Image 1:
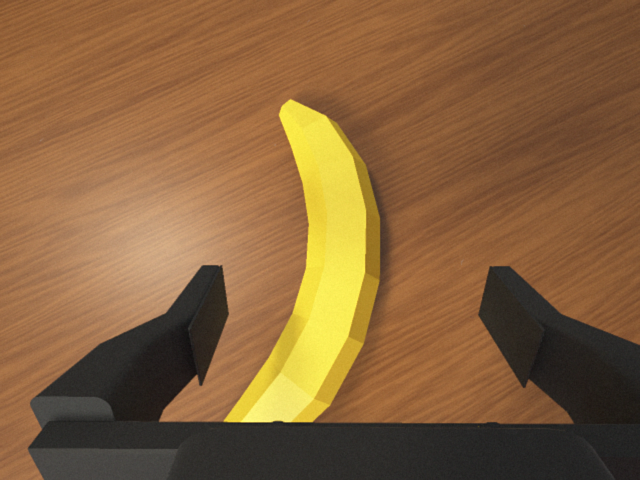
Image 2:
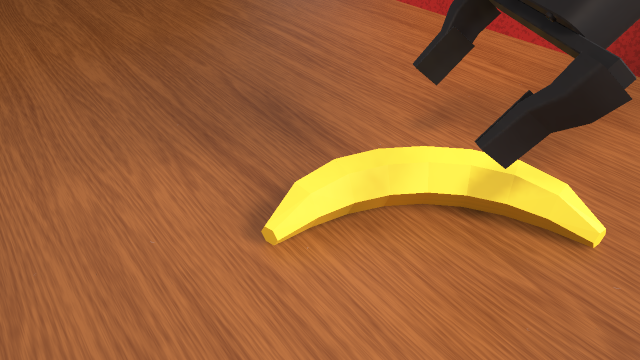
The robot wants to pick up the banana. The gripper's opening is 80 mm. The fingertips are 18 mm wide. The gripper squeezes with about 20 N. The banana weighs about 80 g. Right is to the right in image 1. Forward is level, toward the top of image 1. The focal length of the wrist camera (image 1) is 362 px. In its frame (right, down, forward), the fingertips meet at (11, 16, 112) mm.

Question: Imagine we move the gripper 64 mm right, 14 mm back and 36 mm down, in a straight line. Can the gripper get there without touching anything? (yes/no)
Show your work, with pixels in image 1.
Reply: Path of the gripper's tip: (354, 290) to (509, 336)
Height above the table: 51 mm to 16 mm
After 40 mm, a finger hits the banana at (329, 337).
Answer: no
